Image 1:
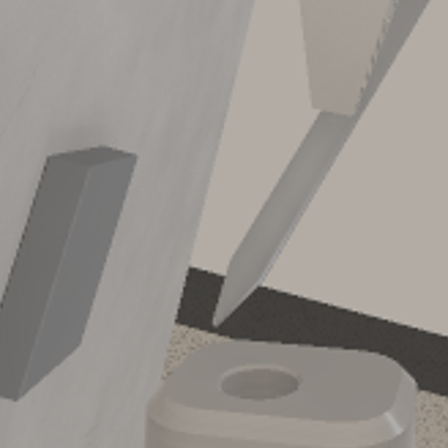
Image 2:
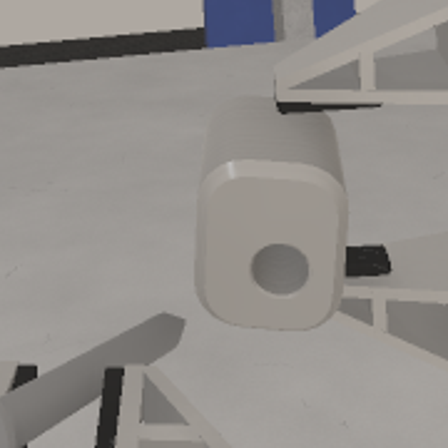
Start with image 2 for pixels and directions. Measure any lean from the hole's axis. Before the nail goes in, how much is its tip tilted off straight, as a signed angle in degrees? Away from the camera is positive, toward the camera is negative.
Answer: +27°

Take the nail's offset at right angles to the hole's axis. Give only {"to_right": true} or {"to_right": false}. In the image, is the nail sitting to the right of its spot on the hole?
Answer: {"to_right": false}

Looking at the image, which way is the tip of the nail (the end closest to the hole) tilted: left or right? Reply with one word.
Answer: right

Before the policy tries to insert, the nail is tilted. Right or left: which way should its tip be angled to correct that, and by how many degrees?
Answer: Left, 17 degrees

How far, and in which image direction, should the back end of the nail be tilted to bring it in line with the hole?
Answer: 17° to the right

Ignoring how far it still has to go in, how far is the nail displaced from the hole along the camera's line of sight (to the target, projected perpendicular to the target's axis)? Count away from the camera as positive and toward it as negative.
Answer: +8 mm

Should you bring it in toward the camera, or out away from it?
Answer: In toward the camera

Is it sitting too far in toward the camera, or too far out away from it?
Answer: Too far out away from it
